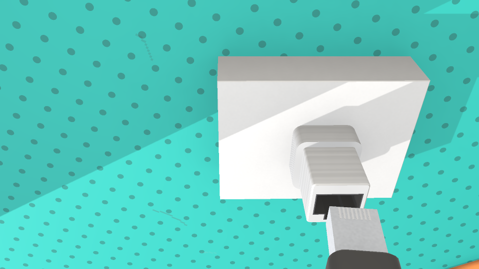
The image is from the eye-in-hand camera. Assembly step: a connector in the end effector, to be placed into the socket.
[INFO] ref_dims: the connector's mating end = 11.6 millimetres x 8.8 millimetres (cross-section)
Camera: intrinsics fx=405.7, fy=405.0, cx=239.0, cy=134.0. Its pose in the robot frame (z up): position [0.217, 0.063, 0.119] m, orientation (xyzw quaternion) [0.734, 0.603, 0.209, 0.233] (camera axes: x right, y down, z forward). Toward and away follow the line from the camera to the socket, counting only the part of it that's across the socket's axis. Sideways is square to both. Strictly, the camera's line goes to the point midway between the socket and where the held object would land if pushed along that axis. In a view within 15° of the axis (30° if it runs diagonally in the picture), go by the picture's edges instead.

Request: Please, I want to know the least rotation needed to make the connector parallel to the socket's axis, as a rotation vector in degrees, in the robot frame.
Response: [-6, 1, 0]

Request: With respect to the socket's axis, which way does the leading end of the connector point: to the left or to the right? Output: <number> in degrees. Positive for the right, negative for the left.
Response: 6

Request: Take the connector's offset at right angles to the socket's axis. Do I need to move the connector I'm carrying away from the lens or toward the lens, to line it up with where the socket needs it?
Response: I need to move it away from the lens.

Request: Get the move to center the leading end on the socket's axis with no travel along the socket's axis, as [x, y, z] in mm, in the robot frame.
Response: [4.7, -1.6, 0.0]

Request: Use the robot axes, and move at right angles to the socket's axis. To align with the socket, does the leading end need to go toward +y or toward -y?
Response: -y

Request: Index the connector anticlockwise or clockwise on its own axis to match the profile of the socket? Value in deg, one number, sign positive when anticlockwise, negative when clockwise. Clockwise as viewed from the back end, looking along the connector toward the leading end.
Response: 0

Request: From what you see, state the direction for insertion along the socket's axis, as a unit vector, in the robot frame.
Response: [0.00, 0.00, -1.00]

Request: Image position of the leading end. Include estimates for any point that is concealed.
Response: (350, 216)

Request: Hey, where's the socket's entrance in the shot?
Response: (337, 204)

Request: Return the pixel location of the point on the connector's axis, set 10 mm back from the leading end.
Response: (356, 248)

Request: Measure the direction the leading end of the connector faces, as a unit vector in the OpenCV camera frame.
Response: [0.08, -0.60, 0.80]

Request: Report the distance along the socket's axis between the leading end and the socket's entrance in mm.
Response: 9 mm

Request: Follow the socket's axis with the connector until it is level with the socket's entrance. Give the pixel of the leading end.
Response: (342, 191)
